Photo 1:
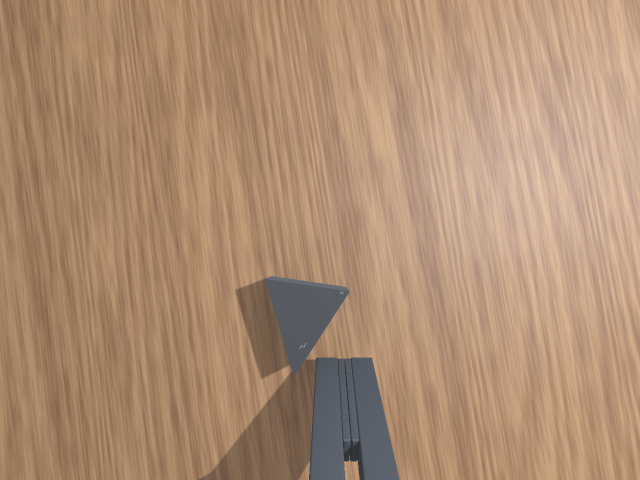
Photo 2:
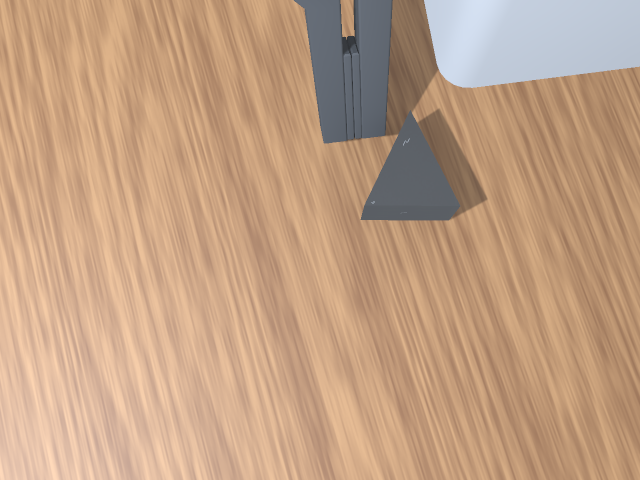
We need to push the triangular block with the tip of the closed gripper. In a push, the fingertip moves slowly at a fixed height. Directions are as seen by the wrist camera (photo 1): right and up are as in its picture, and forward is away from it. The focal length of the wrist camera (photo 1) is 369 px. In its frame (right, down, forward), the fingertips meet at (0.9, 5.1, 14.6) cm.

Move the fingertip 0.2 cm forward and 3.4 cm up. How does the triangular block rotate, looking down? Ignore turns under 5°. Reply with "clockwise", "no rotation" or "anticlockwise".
anticlockwise
